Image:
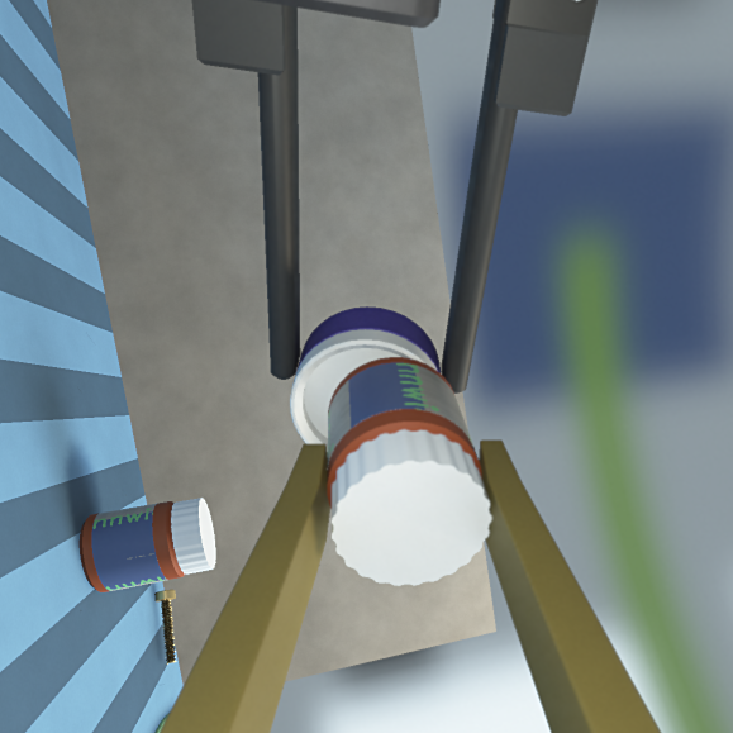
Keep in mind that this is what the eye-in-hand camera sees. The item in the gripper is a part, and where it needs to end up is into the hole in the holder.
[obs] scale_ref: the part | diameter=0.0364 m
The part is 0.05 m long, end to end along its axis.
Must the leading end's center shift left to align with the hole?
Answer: Yes
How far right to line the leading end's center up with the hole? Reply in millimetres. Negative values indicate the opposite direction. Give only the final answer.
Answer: -7
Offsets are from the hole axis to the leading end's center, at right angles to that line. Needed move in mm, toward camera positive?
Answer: -1 mm
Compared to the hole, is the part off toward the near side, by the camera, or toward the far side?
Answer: Toward the near side, 1 mm.
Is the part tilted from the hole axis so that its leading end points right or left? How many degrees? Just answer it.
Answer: Left, 5°
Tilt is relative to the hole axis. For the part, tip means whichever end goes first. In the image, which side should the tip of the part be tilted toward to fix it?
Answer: Right
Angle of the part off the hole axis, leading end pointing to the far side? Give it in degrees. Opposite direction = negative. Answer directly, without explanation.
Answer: 3
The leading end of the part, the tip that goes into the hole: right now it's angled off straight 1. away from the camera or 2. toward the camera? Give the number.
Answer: 1
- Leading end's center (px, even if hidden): (393,413)
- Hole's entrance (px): (368,411)
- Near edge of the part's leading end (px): (395,360)
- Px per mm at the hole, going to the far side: 3.0
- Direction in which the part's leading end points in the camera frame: [-0.15, -0.54, 0.83]
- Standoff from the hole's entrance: 2 mm
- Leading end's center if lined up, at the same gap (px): (368,415)
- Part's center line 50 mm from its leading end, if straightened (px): (392,536)
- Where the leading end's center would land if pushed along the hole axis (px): (393,409)
